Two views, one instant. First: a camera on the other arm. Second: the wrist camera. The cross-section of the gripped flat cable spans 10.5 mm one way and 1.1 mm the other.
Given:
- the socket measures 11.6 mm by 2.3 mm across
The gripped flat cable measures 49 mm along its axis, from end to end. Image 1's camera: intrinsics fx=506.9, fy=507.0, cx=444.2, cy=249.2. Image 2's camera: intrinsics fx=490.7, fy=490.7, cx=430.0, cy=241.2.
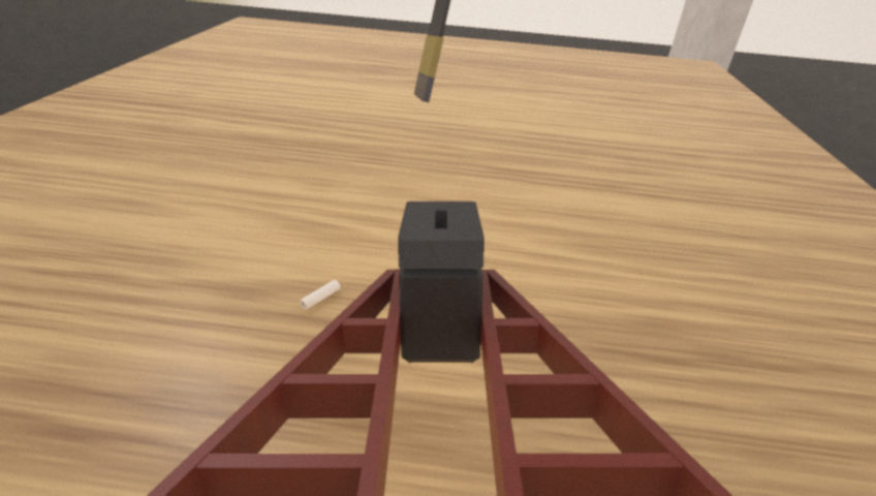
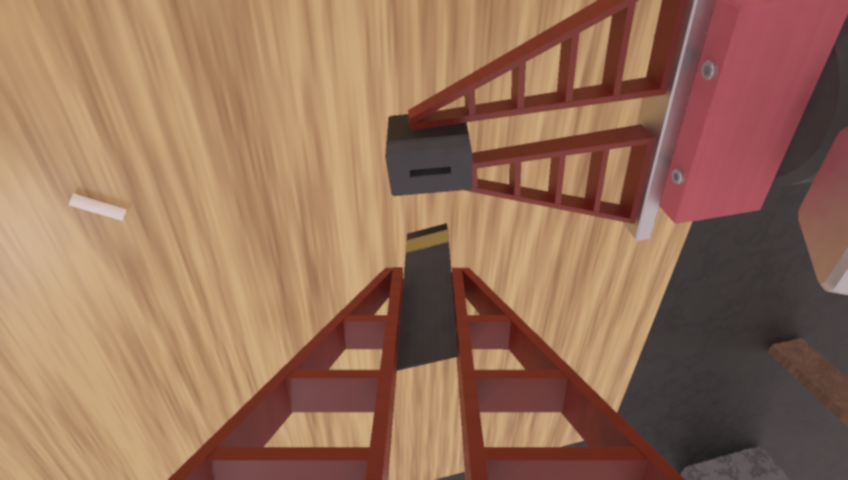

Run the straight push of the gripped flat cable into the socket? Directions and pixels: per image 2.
Not yet. Swing the gripped flat cable's back end 14° away from the camera, pivoting on its leading end. Roll it 11° clockwise, as seen from its back end. Shift the gripped flat cable 1.4 mm right and 3.6 mm towards the camera. Then push it straight in.
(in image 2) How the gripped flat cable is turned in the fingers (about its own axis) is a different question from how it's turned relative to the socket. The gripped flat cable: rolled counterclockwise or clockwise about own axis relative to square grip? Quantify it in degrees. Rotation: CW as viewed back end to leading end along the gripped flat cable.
17° counterclockwise
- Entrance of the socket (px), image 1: (441, 218)
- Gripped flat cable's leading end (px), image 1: (420, 98)
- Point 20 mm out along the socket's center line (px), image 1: (441, 104)
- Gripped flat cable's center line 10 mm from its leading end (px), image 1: (434, 36)
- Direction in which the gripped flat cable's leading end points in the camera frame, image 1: [-0.24, 0.91, 0.34]
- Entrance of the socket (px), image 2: (430, 172)
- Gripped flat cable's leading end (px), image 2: (427, 230)
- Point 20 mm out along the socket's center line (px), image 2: (432, 216)
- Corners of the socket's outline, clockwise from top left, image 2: (408, 170), (450, 167), (451, 173), (409, 177)
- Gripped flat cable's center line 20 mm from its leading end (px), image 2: (427, 270)
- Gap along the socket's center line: 20.8 mm
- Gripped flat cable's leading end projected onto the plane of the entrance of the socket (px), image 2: (425, 183)
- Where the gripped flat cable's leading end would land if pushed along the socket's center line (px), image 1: (422, 215)
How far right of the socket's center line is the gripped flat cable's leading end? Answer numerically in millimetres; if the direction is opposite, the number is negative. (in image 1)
-3.5
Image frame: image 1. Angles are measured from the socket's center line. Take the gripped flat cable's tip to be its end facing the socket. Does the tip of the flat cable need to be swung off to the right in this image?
Yes.
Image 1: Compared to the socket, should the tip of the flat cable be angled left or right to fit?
Right.
